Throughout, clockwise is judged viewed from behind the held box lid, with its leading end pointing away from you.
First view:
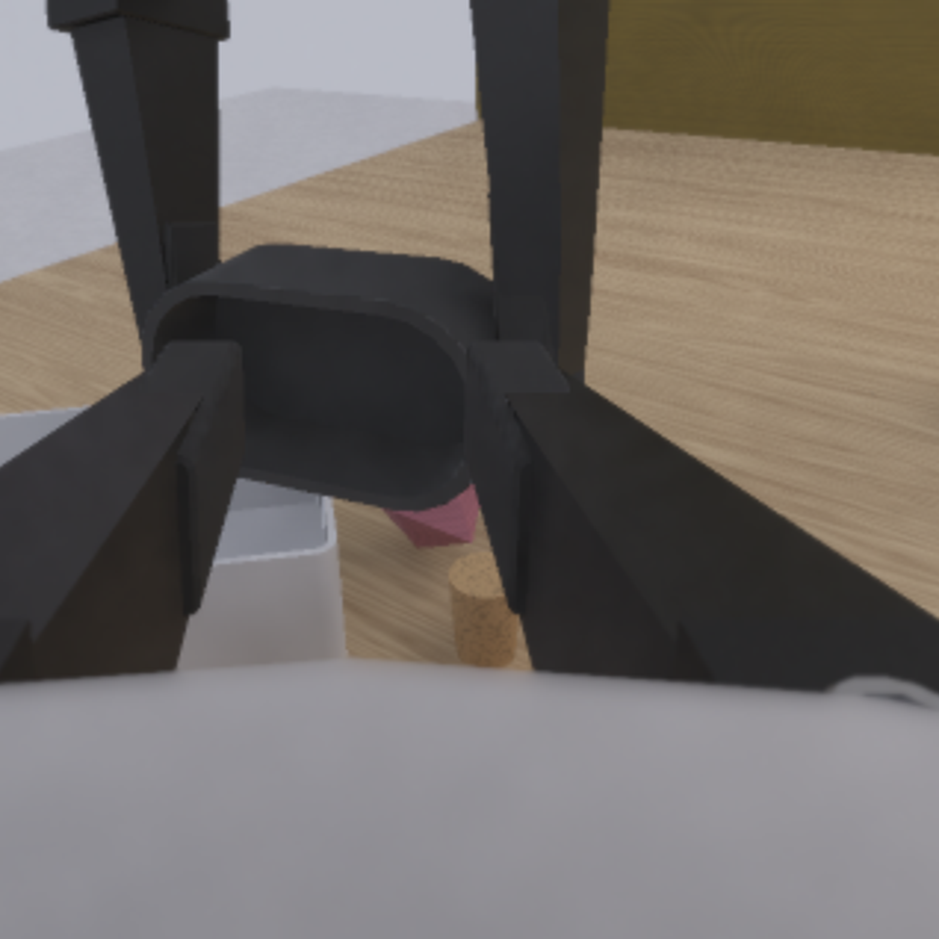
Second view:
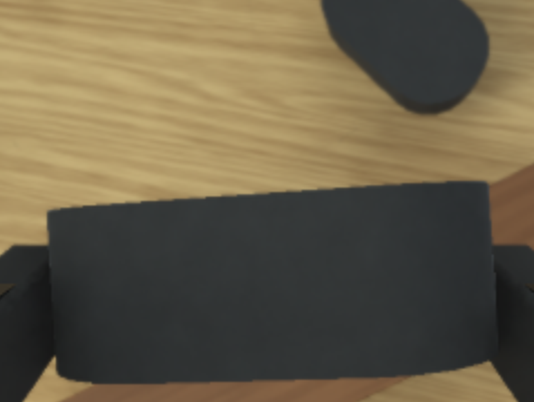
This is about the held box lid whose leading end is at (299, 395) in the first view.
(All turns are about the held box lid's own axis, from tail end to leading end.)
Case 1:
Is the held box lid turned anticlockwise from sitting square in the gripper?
yes
